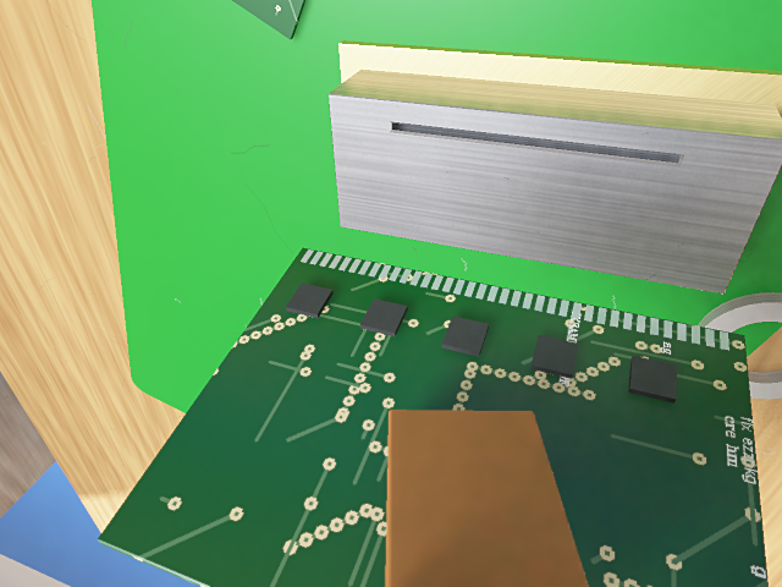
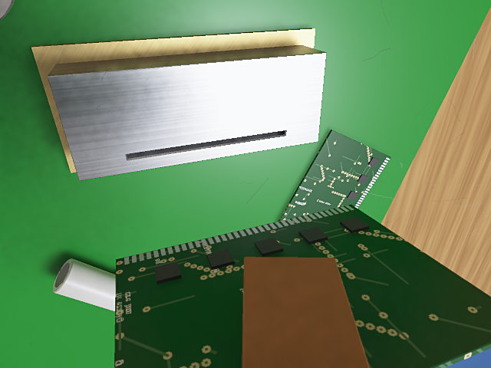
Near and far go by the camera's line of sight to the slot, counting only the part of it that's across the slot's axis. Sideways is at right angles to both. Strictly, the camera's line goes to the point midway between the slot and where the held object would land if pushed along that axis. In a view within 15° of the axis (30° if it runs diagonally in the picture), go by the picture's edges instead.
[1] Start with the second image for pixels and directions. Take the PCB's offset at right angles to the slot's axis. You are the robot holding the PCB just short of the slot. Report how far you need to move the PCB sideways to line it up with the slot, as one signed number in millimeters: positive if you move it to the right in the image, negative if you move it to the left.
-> +6 mm
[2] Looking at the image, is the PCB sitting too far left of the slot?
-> Yes
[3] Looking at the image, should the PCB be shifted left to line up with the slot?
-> No
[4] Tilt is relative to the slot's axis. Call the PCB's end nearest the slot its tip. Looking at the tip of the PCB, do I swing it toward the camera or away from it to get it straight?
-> Toward
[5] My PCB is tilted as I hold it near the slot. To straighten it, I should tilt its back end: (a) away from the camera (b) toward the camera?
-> a
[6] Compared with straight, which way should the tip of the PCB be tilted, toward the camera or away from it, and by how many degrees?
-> Toward the camera, 7.3°
